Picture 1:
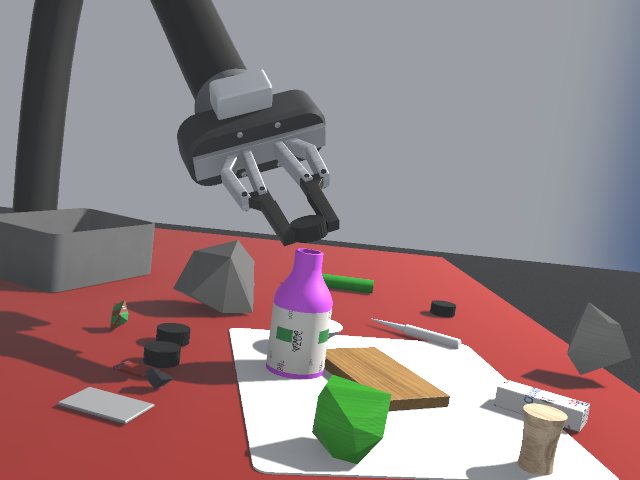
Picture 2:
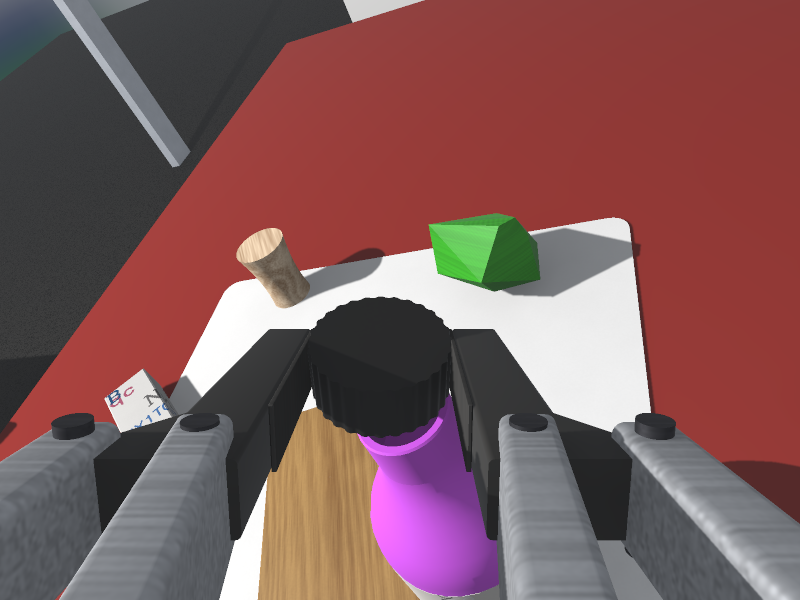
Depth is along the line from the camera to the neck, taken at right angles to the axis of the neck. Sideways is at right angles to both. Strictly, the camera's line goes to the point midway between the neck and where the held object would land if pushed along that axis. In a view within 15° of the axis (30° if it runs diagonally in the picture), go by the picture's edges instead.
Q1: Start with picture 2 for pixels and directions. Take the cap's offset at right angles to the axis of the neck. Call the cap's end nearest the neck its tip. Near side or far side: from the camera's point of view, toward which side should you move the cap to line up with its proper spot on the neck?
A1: Far side
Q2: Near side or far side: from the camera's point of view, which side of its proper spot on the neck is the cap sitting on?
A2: Near side
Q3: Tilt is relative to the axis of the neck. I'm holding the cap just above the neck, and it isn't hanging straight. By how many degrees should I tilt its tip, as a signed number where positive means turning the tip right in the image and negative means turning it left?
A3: 21°
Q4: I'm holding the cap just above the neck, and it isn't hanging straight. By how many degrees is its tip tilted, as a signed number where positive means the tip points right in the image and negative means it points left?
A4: -21°
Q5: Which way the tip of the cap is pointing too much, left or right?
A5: It points too much to the left.
